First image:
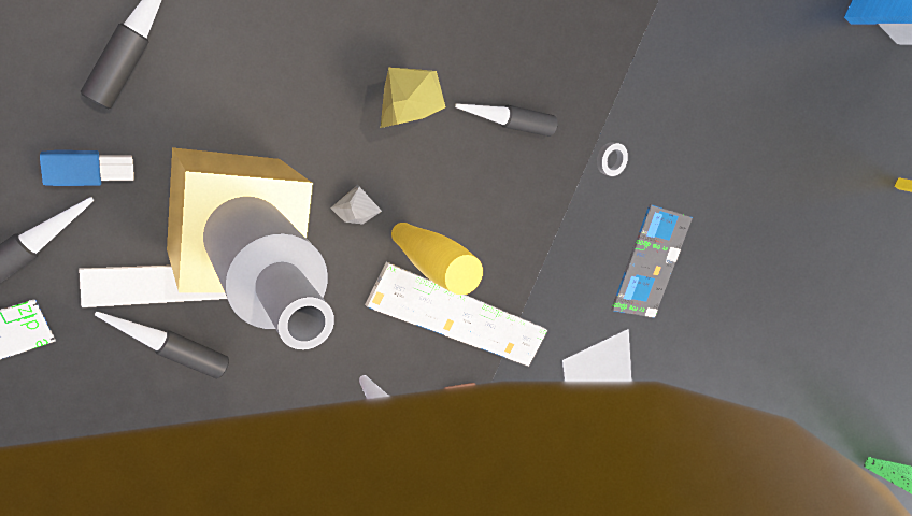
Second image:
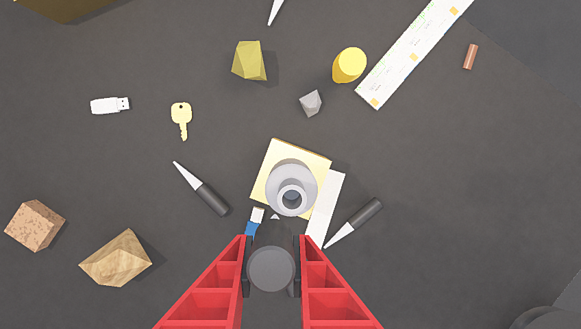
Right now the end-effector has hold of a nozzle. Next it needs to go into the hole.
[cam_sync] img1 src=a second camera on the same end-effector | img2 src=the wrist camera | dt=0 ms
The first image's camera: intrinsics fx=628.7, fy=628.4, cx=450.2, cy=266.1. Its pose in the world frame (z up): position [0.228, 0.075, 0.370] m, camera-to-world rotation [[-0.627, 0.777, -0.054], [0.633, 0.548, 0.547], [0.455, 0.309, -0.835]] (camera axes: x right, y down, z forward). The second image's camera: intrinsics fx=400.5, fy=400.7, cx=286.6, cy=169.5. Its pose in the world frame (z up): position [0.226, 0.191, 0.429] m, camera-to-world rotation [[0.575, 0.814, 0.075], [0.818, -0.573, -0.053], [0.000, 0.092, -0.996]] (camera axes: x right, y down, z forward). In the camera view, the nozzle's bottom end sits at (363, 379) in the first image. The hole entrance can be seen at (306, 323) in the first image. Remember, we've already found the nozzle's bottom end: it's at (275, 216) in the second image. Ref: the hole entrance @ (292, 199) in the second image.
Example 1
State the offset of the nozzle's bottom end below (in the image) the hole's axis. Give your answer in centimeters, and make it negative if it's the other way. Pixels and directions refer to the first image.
-0.9
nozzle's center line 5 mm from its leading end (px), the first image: (370, 388)
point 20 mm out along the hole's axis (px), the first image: (323, 348)
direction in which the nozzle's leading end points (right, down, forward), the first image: [-0.46, -0.32, 0.83]
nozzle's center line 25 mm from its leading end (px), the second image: (274, 228)
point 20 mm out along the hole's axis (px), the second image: (292, 205)
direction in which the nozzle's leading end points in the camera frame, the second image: [-0.01, -0.09, 1.00]
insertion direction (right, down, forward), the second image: [0.00, -0.09, 1.00]
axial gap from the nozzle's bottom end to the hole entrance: 5.8 cm
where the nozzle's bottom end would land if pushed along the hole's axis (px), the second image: (277, 197)
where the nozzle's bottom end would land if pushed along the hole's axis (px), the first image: (303, 298)
